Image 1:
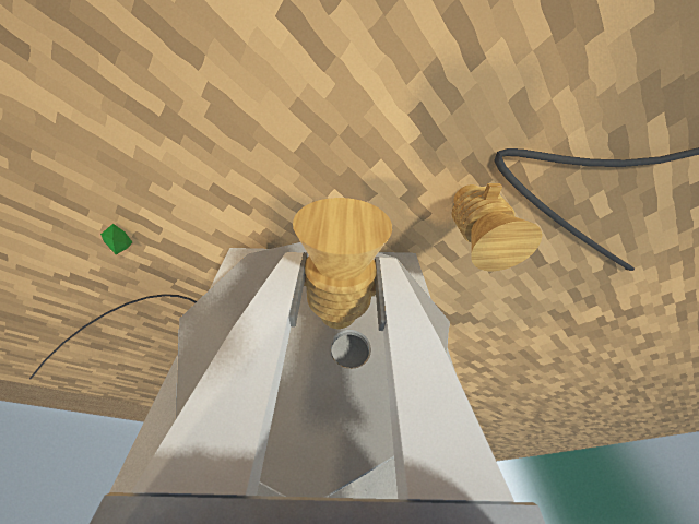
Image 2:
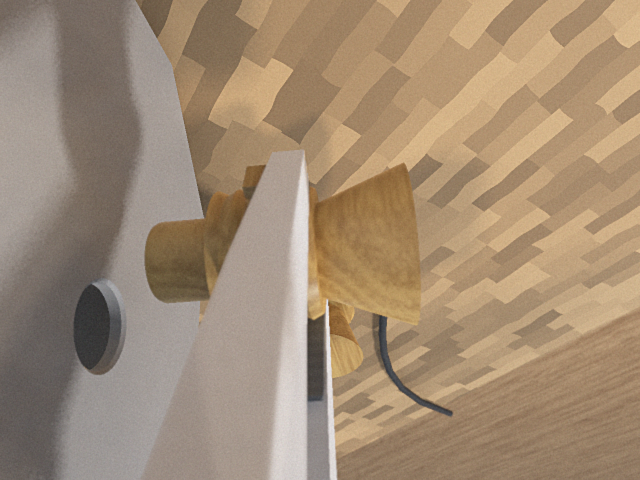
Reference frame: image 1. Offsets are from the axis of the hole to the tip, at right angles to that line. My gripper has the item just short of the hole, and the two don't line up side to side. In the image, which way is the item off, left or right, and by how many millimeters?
Left, 8.3 mm

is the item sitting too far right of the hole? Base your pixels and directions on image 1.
no

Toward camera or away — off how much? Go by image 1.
11.4 mm away from the camera.
